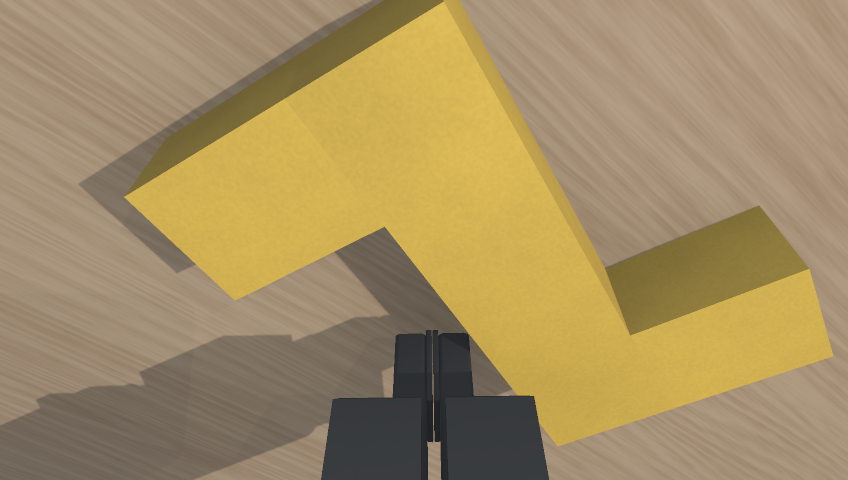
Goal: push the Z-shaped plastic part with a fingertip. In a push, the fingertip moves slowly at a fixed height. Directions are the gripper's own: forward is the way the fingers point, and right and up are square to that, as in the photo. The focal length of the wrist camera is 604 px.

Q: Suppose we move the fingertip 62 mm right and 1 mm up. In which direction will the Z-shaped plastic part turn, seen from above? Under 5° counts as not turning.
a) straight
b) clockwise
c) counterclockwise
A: c

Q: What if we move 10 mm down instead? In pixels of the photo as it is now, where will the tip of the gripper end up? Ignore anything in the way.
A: (432, 379)
